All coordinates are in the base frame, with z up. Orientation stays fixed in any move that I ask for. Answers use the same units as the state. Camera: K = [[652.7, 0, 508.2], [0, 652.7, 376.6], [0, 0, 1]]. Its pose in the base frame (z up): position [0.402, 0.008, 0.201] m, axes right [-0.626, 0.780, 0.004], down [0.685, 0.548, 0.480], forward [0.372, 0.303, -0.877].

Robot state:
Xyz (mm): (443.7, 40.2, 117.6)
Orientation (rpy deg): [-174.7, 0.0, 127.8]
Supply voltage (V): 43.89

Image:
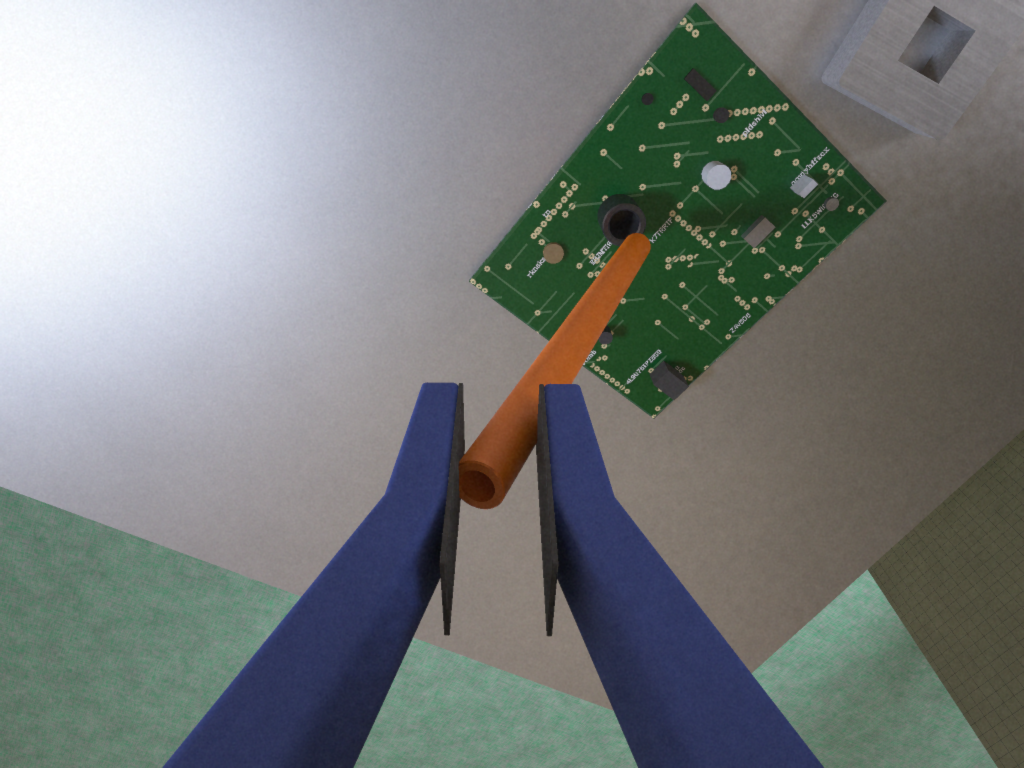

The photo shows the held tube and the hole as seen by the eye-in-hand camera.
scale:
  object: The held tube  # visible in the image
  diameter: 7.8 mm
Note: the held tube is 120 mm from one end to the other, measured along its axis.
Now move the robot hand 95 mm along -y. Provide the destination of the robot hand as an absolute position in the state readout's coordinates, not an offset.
(443.7, -54.8, 117.6)
